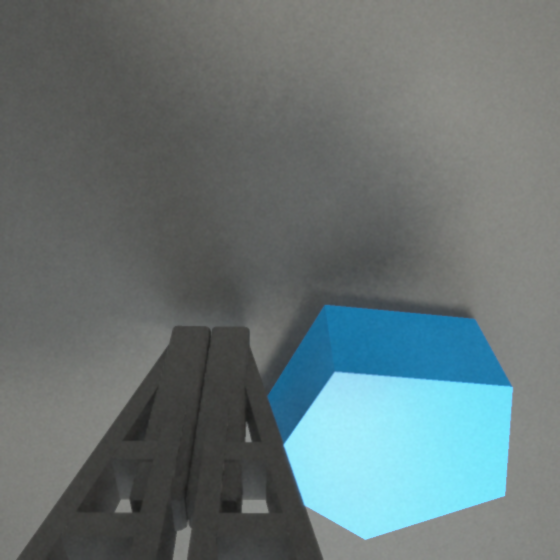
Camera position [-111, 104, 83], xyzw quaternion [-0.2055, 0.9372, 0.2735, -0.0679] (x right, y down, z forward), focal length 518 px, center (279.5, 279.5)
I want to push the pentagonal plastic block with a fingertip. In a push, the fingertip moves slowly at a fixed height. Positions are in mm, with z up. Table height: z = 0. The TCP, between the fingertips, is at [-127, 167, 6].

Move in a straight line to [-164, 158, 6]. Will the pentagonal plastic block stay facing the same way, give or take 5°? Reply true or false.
false

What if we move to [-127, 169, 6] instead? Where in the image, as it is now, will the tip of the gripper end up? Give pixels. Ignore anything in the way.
[209, 346]
